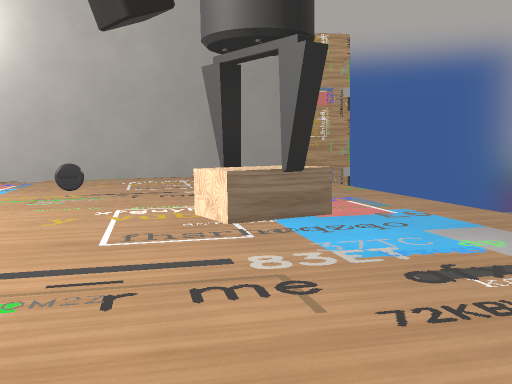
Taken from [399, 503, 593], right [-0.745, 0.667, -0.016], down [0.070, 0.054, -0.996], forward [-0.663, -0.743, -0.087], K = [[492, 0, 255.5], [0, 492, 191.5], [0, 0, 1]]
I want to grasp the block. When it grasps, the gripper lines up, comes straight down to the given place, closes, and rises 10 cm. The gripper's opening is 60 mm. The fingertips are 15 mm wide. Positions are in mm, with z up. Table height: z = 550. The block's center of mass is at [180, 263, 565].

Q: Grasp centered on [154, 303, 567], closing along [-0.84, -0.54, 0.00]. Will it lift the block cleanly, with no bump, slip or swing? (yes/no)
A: no
